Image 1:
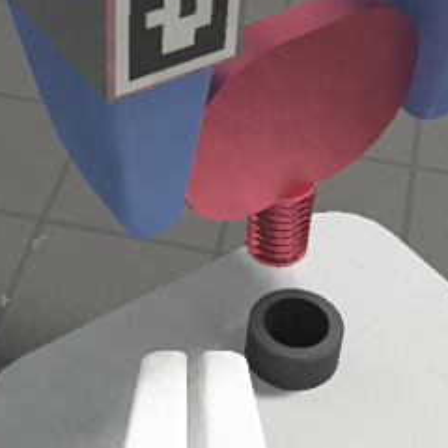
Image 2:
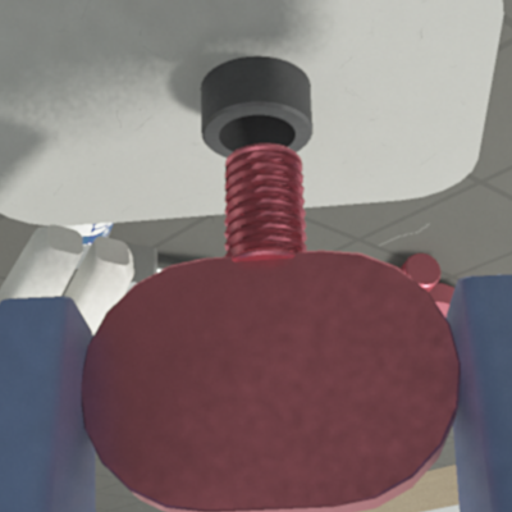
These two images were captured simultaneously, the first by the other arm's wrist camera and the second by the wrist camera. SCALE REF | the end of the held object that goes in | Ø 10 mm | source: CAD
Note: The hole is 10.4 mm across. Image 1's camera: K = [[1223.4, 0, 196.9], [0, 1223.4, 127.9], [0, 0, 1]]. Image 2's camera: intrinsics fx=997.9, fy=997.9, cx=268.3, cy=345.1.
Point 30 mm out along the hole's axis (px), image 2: (264, 345)
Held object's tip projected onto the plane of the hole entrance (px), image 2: (261, 100)
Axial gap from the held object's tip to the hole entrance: 9 mm

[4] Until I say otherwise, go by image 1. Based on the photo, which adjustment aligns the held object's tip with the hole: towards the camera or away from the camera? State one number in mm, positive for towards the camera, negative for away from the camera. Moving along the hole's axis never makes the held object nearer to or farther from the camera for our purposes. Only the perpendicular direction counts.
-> +7

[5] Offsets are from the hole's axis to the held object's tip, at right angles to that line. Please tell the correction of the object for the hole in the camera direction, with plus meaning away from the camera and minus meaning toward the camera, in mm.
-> -7 mm
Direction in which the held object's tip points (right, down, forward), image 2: [-0.02, -0.94, 0.34]

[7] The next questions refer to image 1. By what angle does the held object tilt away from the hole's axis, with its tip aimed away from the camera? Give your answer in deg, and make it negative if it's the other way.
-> +0.3
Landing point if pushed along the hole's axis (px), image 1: (270, 285)
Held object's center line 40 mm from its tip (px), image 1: (300, 39)
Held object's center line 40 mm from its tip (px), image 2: (271, 481)
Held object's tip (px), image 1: (275, 246)
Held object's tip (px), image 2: (263, 162)
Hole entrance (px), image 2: (257, 136)
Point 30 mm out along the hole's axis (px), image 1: (317, 181)

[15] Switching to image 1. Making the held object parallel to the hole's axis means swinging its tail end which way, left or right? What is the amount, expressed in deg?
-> Right, 0.3°

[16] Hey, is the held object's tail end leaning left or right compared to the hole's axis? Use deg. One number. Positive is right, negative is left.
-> -0.3
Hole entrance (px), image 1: (296, 322)
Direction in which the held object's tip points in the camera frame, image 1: [-0.04, 0.76, 0.65]
